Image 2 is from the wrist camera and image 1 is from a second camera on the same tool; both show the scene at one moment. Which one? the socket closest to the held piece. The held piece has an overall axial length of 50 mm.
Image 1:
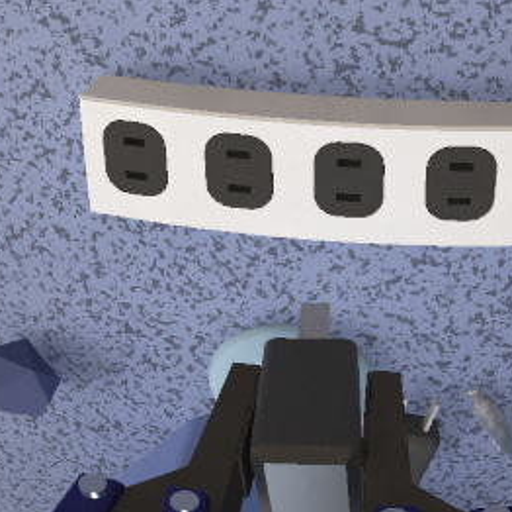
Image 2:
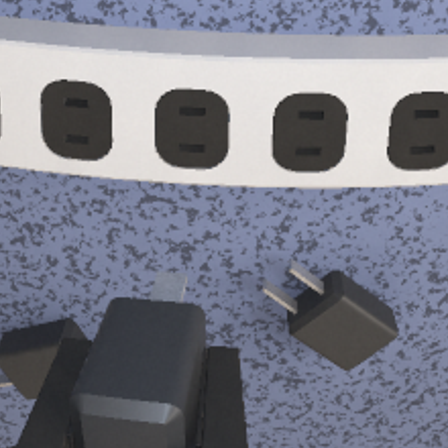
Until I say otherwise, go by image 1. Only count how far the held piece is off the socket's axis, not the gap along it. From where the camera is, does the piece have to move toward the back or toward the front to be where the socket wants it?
back

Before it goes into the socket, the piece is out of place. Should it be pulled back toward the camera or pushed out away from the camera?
Pushed out

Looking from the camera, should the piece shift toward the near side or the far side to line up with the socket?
Far side

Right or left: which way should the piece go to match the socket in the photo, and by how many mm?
Right, 2 mm

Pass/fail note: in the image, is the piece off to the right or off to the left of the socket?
Off to the left

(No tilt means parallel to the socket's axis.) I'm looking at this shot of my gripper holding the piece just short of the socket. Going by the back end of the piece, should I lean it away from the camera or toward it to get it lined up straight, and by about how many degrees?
Toward the camera, 2°

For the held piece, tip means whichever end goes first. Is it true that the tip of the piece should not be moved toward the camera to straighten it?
Yes

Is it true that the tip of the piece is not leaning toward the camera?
No

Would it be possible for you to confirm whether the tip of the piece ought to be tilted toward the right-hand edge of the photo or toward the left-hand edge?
It ought to be tilted toward the right-hand edge.

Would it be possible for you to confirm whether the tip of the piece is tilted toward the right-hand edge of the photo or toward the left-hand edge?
It is tilted toward the left-hand edge.

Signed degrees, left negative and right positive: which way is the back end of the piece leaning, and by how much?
+4°
